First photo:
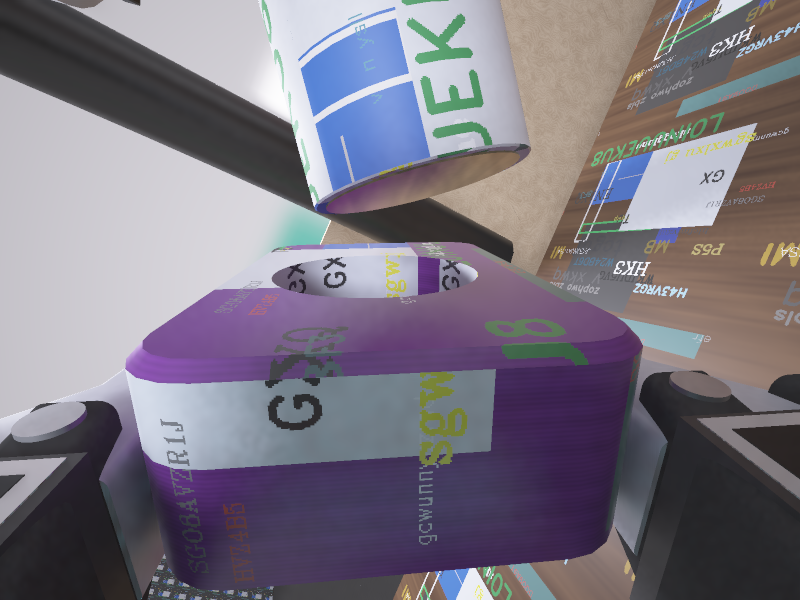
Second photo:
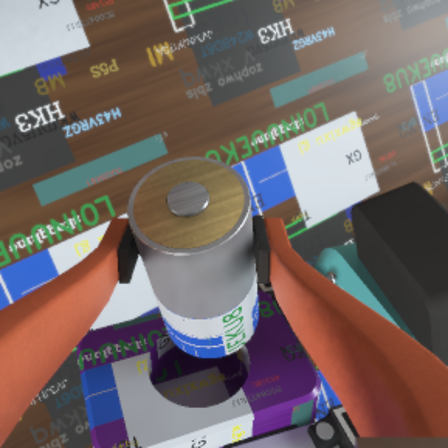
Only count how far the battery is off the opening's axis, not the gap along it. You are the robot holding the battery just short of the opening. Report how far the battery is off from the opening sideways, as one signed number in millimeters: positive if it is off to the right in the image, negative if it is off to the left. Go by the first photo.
+6.0 mm
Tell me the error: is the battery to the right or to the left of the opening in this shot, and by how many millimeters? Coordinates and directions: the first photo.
To the right, 6.0 millimeters
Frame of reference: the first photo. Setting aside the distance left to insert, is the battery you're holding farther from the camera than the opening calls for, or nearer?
Nearer
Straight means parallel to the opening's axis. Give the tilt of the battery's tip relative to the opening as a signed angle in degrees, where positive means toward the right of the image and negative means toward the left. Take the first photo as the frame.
+14°
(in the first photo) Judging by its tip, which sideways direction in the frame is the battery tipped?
Right
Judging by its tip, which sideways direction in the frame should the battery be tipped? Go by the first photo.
Left
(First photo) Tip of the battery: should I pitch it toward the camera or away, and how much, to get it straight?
Away, 9°
